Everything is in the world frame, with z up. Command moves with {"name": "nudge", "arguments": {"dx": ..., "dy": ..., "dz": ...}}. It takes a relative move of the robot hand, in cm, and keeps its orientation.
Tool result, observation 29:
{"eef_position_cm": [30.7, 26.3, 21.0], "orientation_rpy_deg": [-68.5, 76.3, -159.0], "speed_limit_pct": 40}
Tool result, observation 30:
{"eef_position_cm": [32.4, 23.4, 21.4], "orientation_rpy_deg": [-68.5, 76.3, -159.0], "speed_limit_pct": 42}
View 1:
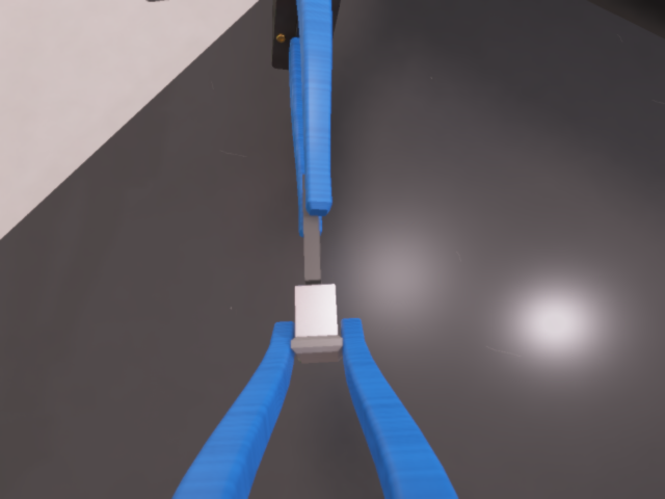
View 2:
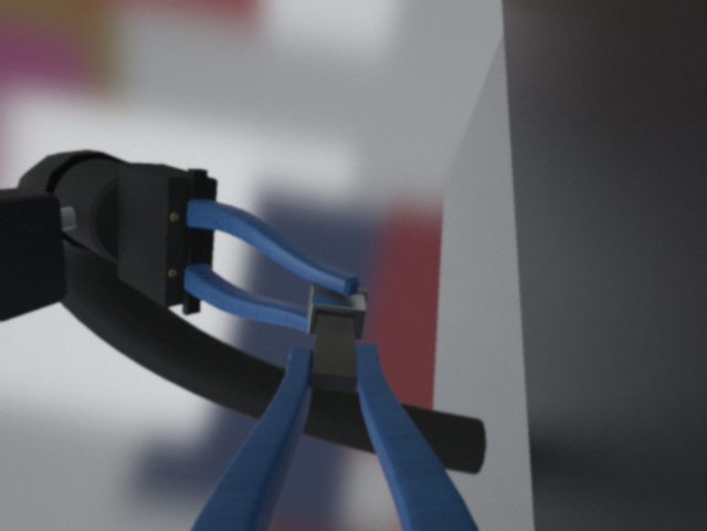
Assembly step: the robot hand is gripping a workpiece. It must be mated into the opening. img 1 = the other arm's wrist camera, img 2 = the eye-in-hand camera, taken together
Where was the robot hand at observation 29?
[30.7, 26.3, 21.0]
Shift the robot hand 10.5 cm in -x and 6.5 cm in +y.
{"name": "nudge", "arguments": {"dx": -10.5, "dy": 6.5, "dz": 0.0}}
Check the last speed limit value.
42%
